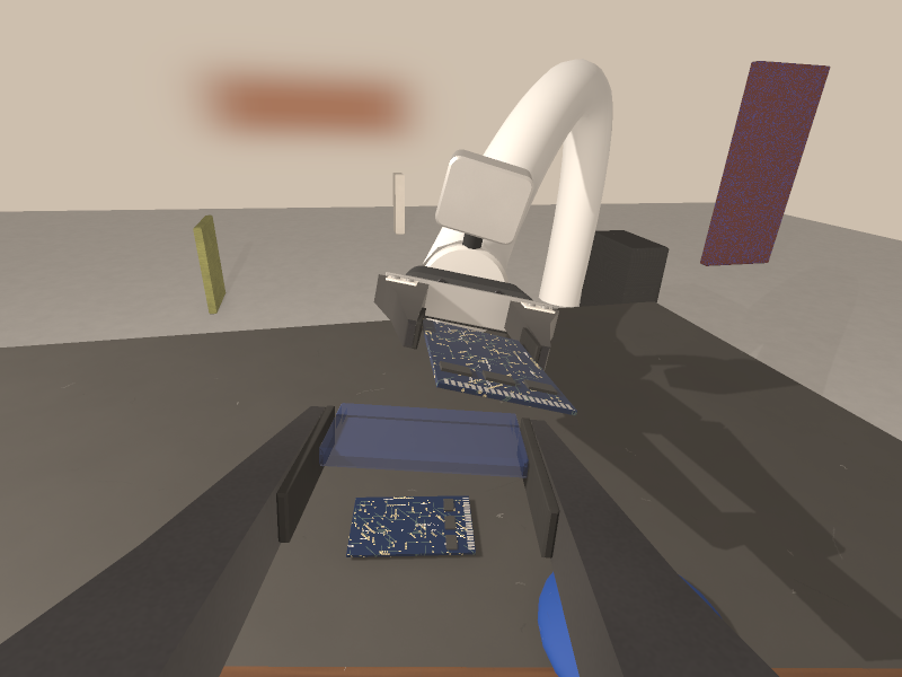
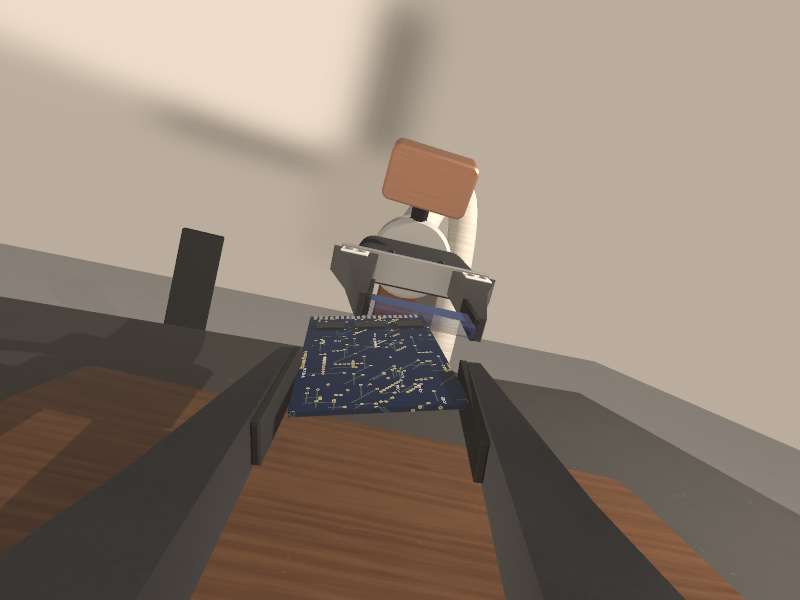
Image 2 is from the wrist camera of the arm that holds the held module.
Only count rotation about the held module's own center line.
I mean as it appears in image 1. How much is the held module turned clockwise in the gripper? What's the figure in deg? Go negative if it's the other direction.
3.8
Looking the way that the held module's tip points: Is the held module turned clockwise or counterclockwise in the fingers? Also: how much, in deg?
counterclockwise, 3.8 deg
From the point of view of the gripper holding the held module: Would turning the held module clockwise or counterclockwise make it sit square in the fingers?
clockwise
